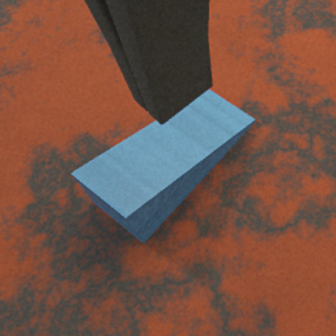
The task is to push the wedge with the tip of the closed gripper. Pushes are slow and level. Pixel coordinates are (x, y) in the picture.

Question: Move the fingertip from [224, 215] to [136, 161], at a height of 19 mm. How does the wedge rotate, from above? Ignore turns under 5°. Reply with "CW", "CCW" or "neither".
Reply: CW
